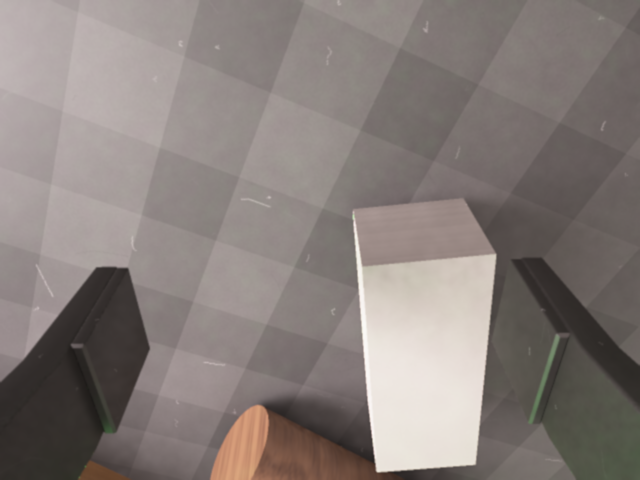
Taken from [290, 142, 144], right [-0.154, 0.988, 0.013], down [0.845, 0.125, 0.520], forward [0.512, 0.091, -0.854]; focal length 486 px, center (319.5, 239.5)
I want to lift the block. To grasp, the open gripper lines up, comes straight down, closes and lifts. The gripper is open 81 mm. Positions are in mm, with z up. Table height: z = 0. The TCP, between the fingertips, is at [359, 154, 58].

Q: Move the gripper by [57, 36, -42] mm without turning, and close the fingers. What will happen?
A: It's held firmly, and lifts cleanly.
